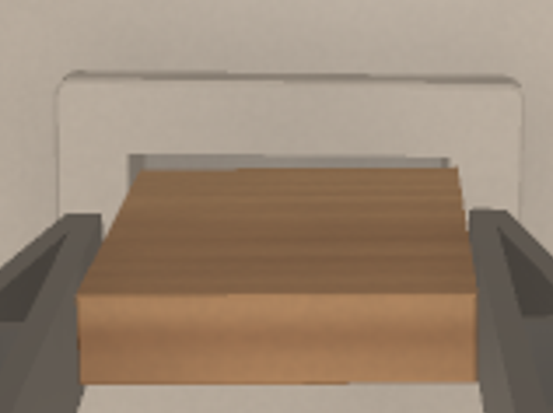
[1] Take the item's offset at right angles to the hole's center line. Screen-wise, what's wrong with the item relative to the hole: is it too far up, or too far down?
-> It's too far up on the screen.
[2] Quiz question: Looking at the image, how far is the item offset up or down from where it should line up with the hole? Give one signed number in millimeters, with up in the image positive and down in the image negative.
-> +1 mm
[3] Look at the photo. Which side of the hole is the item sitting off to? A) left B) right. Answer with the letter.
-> B
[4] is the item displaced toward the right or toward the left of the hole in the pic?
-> toward the right
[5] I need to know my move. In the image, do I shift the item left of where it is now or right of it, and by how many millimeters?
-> Left of it, 1 mm
